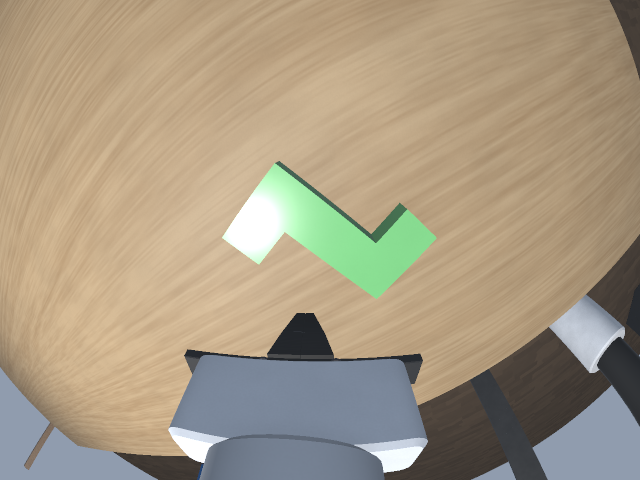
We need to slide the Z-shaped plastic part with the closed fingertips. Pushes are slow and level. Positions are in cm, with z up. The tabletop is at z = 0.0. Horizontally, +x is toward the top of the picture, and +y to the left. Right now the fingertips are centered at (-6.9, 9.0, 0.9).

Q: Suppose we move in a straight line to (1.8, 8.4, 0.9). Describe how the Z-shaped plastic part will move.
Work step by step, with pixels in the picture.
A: The push goes from (305, 317) to (312, 179).
In the picture, it goes mostly up.
The center of mass is at (330, 233).
The push's line passes left of the center of mass.
Pushing up, left of the center of mass, turns it clockwise.
Answer: It slides, and turns clockwise by about 30° (seen from above).
